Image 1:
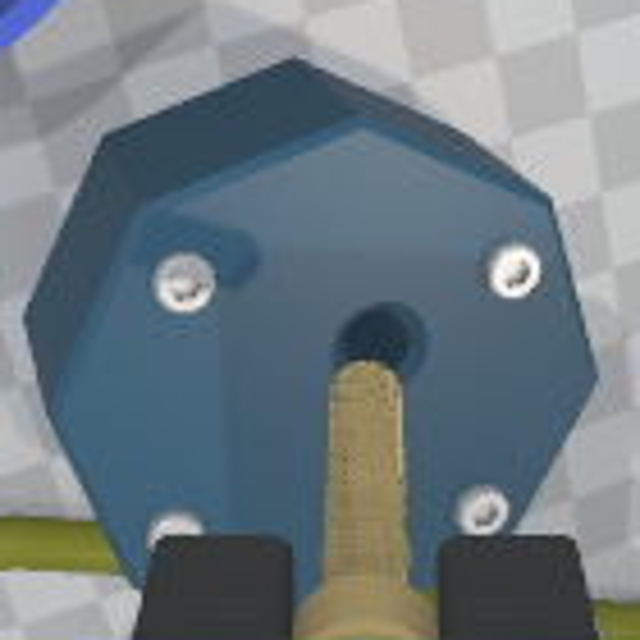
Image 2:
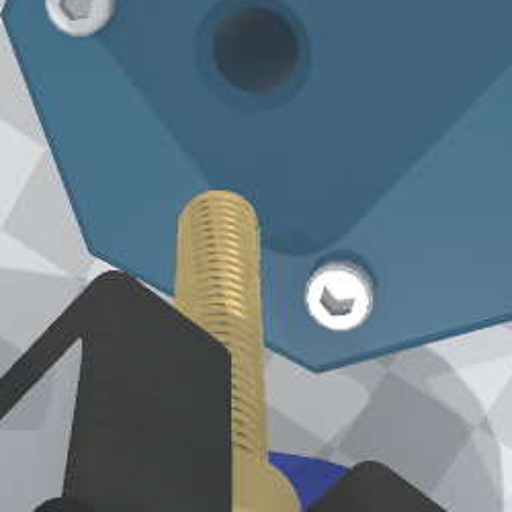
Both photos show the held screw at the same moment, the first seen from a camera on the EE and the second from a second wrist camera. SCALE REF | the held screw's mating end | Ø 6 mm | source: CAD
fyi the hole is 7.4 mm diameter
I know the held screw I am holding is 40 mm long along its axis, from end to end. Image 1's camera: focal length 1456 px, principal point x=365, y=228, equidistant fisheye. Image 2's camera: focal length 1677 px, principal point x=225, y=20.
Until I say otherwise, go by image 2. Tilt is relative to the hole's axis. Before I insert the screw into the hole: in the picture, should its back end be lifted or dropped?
Lifted
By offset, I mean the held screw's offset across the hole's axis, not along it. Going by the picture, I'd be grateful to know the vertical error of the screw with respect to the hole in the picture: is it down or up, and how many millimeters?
Down, 9.3 mm
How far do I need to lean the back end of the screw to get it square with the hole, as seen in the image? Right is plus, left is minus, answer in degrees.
-13°
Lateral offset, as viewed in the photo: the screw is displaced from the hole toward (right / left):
Right
